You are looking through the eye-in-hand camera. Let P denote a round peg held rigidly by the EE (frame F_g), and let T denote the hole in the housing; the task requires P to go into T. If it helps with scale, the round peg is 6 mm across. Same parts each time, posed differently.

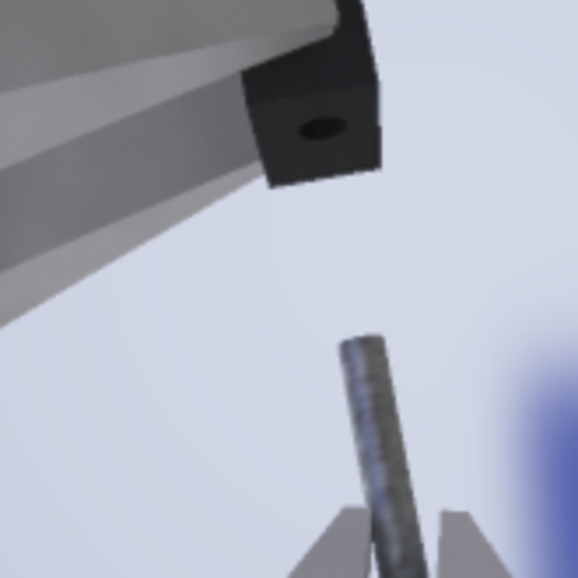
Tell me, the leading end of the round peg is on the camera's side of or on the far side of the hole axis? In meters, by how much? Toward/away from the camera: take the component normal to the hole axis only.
0.000 m

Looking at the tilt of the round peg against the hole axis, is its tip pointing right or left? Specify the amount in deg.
0.7° right
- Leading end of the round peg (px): x=360, y=342
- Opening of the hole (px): x=323, y=128

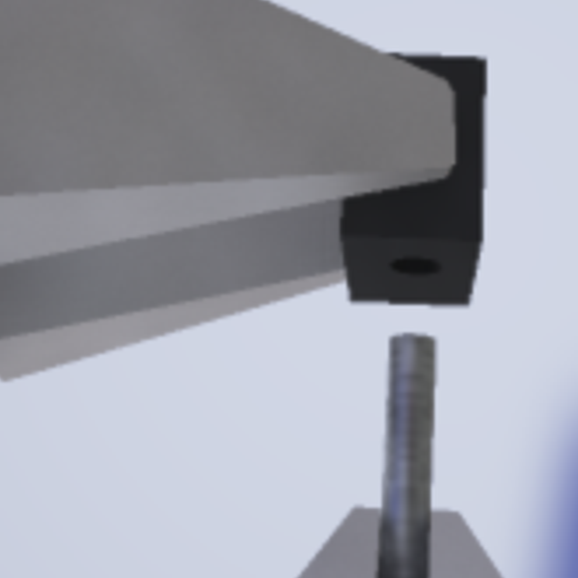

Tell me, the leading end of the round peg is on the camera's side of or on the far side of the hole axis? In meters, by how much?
0.000 m

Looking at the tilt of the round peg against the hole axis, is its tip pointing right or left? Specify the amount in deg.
0.0°
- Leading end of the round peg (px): x=412, y=339
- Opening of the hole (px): x=416, y=266

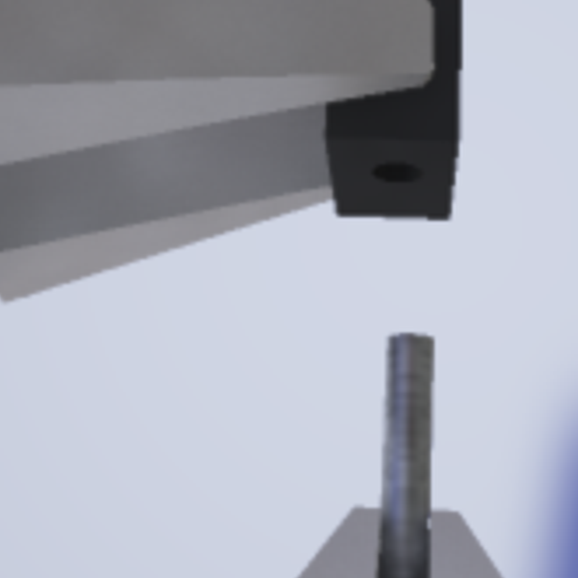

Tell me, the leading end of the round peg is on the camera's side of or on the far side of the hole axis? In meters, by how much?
0.003 m to the camera's side

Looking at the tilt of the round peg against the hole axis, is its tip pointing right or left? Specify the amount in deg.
0.4° left
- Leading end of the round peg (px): x=410, y=339
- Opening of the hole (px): x=397, y=173

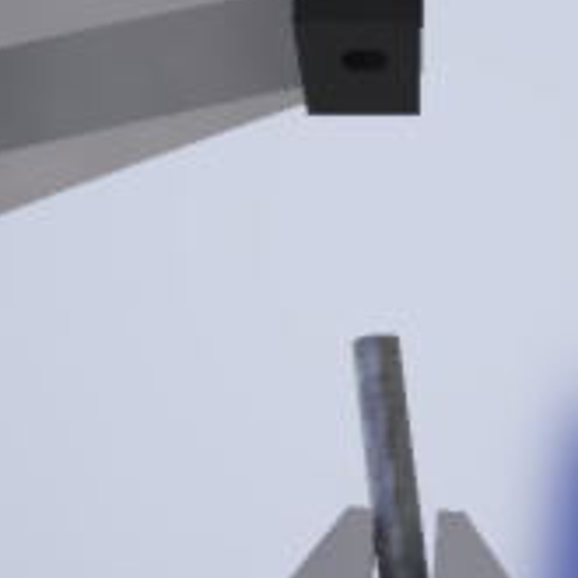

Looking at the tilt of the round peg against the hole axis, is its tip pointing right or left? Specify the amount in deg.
7.1° left
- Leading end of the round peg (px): x=375, y=340
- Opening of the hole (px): x=364, y=60

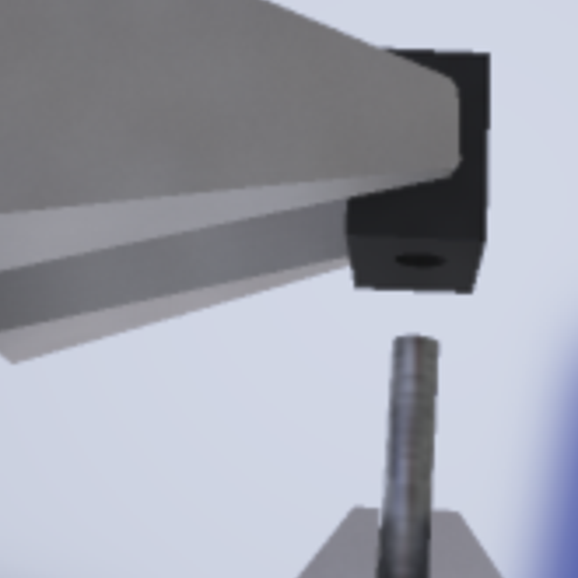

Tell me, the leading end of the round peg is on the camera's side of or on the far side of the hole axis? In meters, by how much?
0.000 m

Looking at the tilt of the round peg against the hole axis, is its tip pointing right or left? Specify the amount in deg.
0.7° right
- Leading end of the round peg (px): x=415, y=342
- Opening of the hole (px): x=420, y=260

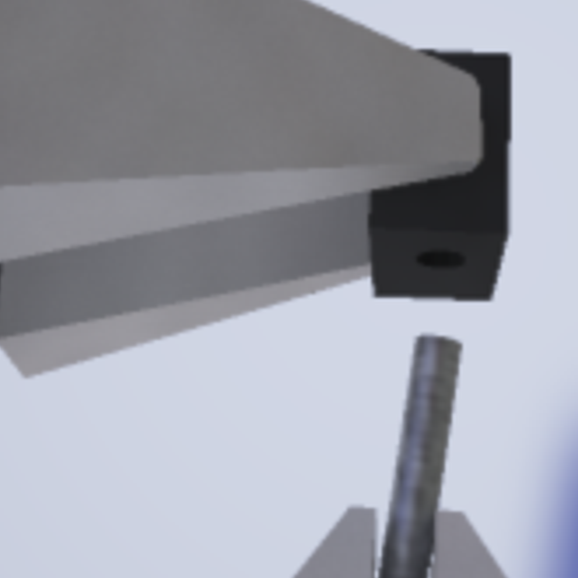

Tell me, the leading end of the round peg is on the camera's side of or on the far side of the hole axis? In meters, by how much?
0.001 m to the camera's side

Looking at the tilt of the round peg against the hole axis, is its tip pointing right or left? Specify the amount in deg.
6.3° right
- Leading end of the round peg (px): x=438, y=341
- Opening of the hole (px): x=441, y=259

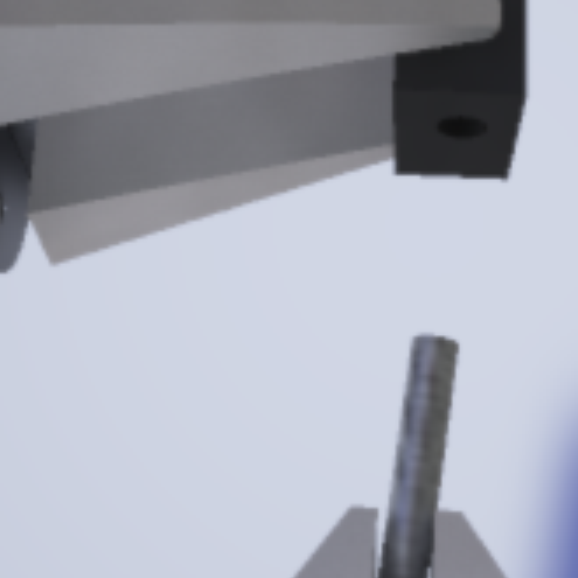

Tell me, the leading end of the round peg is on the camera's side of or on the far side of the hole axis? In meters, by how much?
0.001 m to the camera's side

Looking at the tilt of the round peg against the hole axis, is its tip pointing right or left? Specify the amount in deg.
5.4° right
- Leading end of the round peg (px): x=435, y=342
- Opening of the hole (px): x=461, y=127

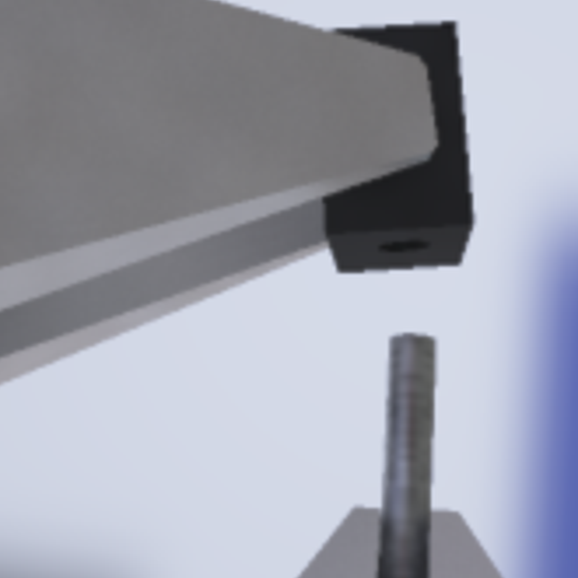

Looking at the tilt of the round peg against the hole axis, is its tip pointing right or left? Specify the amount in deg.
6.5° right
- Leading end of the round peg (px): x=412, y=339
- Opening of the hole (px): x=405, y=246
